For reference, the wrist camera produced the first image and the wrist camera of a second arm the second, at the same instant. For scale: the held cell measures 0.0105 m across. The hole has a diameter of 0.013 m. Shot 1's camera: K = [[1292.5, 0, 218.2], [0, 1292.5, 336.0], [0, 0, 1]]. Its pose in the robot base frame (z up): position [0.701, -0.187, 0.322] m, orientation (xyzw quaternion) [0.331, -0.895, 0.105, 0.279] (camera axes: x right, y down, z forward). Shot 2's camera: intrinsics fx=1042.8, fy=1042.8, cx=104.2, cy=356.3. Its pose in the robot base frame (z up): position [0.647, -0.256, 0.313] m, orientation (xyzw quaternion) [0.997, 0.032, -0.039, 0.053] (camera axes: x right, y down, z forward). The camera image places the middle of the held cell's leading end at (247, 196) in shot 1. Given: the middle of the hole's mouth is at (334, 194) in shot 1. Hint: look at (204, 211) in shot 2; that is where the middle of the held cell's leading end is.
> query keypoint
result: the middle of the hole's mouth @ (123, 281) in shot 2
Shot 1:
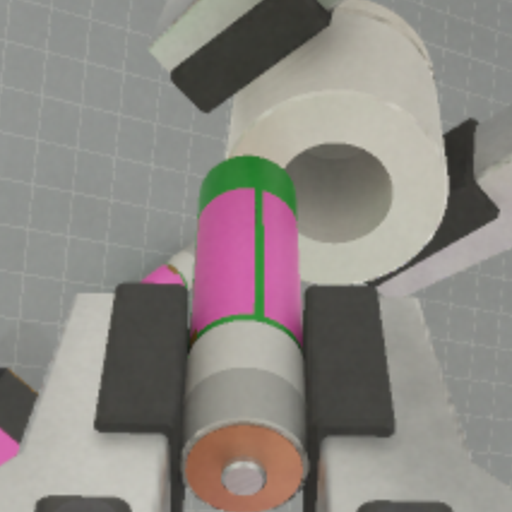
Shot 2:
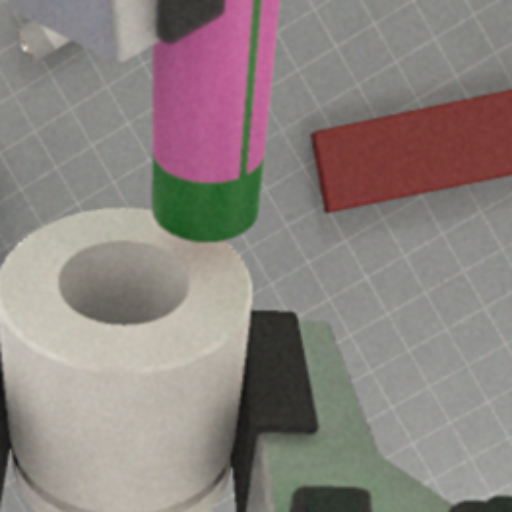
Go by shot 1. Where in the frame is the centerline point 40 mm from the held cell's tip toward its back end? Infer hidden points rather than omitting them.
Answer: (244, 438)
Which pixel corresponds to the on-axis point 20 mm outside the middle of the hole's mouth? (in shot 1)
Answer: (334, 297)
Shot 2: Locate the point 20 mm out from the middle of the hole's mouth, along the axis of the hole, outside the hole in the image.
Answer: (126, 98)
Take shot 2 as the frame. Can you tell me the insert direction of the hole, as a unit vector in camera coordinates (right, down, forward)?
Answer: [0.00, 0.72, 0.69]
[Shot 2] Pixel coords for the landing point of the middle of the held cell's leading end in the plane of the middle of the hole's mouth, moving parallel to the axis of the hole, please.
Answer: (202, 246)
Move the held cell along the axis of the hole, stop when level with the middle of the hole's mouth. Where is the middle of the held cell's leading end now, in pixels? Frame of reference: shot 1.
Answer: (249, 176)
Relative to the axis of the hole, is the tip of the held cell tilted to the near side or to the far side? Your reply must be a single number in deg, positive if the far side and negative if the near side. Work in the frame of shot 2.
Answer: 3
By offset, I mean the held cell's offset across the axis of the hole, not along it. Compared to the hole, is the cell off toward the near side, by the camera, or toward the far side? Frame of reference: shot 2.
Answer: Toward the far side, 6.0 mm.
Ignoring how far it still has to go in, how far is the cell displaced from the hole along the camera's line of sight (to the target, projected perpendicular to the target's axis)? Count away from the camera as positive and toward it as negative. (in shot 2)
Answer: +6.0 mm
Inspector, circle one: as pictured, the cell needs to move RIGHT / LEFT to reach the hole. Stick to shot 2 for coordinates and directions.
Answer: Left
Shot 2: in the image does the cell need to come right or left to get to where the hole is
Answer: left
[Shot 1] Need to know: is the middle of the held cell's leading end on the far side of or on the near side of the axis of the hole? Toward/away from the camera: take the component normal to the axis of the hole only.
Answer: Near side
